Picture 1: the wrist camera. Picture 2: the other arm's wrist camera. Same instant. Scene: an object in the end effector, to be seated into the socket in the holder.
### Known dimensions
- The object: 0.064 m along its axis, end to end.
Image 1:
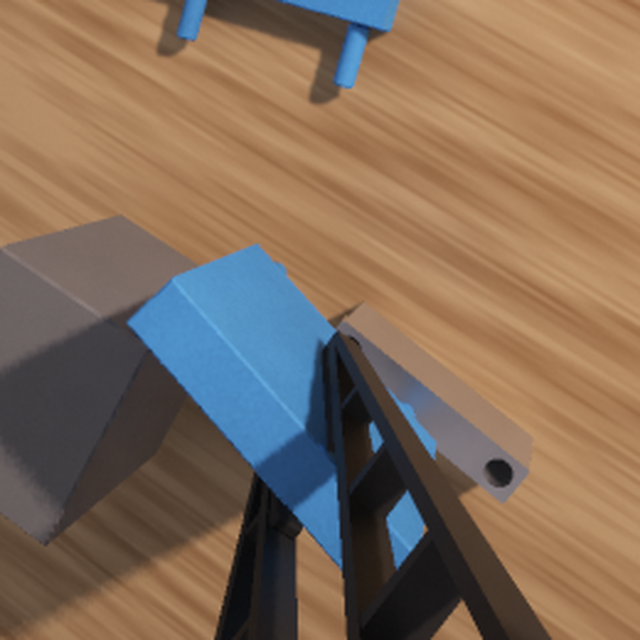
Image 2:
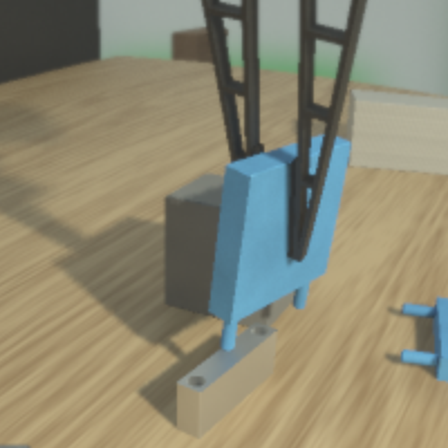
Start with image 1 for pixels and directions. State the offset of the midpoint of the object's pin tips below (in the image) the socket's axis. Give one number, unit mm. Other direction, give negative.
-12.8
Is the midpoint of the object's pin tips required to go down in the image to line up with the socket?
yes
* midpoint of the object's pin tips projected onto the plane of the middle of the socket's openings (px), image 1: (340, 341)
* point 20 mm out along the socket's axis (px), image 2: (233, 299)
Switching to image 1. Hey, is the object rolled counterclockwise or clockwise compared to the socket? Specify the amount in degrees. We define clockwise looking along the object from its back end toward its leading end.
clockwise, 10 deg
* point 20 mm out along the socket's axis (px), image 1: (402, 447)
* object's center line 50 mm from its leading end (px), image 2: (286, 193)
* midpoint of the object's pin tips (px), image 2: (264, 326)
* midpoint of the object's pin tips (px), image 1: (338, 342)
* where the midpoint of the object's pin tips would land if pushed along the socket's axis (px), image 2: (264, 328)
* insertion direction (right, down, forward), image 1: [0.25, -0.04, 0.97]
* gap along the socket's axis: 0.9 mm
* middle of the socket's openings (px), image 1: (421, 410)
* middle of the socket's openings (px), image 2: (230, 354)
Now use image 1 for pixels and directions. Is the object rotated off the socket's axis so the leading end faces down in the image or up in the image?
down
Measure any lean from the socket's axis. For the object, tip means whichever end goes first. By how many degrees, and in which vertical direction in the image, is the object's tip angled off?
4° down
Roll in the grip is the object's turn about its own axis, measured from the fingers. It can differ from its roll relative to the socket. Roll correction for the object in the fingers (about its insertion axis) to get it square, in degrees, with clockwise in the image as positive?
-10°
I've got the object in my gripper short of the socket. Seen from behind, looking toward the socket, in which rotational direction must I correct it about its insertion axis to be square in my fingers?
Counter-clockwise
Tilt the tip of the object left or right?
Right
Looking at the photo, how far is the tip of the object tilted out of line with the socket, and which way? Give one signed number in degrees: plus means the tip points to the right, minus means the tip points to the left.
-6°
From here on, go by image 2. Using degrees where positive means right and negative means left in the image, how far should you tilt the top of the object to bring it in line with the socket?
-4°
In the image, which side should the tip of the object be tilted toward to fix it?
Right
